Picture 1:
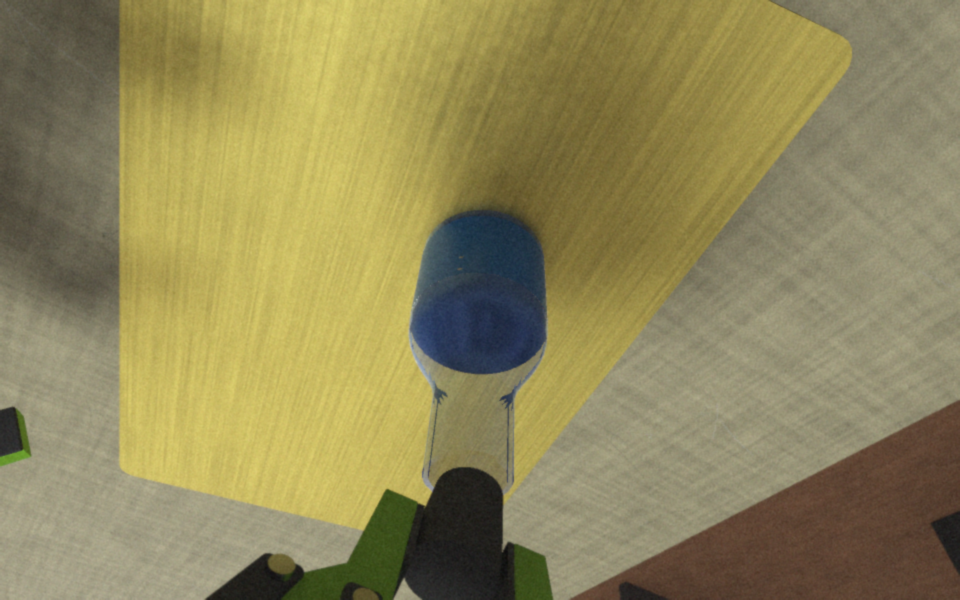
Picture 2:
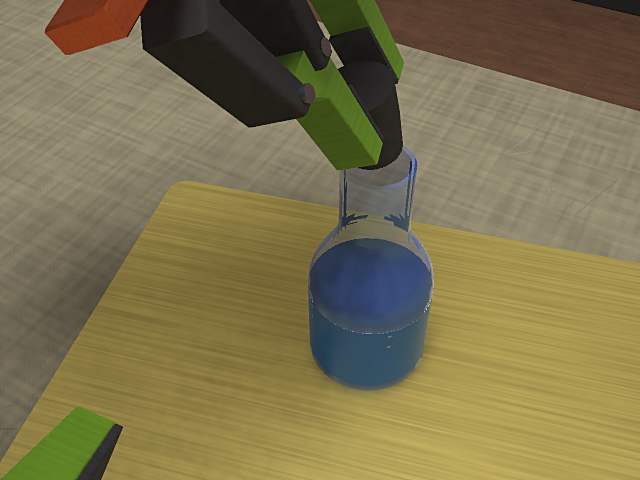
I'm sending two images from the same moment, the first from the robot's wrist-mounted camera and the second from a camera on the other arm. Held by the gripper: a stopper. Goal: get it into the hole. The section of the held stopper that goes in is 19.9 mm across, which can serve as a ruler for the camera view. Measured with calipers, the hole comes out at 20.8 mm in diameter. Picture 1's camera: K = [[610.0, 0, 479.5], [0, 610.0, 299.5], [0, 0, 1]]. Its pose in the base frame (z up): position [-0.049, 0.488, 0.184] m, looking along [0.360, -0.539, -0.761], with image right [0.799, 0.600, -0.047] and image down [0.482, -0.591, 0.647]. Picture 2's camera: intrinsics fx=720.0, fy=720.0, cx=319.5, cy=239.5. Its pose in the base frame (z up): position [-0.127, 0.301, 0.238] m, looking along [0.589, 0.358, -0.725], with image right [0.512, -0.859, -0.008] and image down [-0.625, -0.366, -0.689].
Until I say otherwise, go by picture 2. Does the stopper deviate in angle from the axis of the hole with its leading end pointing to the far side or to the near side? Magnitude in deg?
far side, 8°
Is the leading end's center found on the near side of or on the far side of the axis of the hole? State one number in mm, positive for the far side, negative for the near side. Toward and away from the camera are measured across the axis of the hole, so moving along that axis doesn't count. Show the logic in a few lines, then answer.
Picture 2: leading end at x=374, y=148, hole at x=378, y=163
Picture 1: leading end at x=468, y=494, hole at x=467, y=477
Let g be the gap along the axis, d the offset away from picture 2's camera, and s the offset to the right in picture 2
s ≈ -1.5 mm
In picture 2 it looks 4.5 mm out along the axis: 0.76 g + 0.65 d = 4.5
In picture 1 it looks 0.5 mm across the axis (right is positive): 0.99 d - 0.15 s = 0.5
Solving: g = 5.7 mm, d = 0.3 mm
Final answer: 0.3
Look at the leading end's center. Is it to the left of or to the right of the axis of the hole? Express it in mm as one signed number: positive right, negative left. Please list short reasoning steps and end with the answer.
Leading end at x=374, y=148, hole at x=378, y=163
Gap along the axis ≈ 5.6 mm
Pushed straight in, it lands at x=373, y=162
Its miss has a component of 4.7 px left
Scale that way ≈ 3.26 px/mm
Offset = 4.7 / 3.26 = 1.4 mm
Final answer: -1.4
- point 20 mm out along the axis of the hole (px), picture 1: x=462, y=552
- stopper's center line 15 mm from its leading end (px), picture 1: x=458, y=540
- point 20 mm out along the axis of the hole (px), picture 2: x=381, y=109
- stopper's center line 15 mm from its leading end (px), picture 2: x=364, y=112
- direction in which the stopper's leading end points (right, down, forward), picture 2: [0.26, 0.57, 0.78]
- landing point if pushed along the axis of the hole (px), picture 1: x=470, y=474
